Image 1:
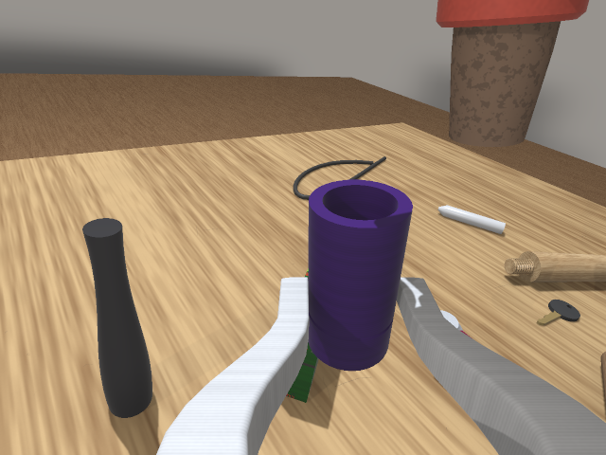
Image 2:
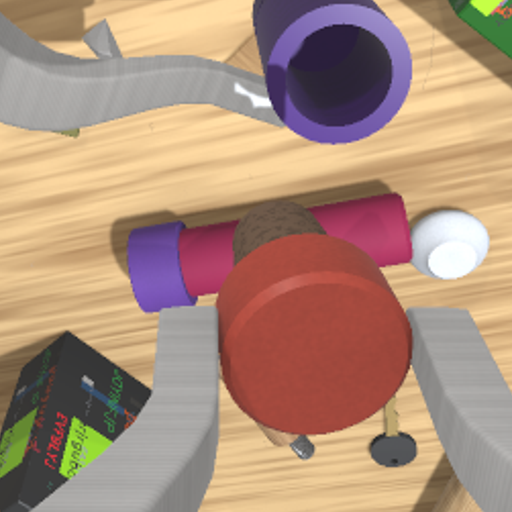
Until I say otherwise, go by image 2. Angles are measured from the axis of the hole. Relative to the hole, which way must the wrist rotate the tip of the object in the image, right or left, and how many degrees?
Right, 5 degrees
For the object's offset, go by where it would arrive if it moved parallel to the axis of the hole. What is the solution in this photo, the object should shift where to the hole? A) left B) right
B
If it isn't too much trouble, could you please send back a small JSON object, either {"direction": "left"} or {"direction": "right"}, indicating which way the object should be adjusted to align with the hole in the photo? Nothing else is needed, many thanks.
{"direction": "right"}
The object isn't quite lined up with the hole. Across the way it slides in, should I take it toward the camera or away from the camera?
toward
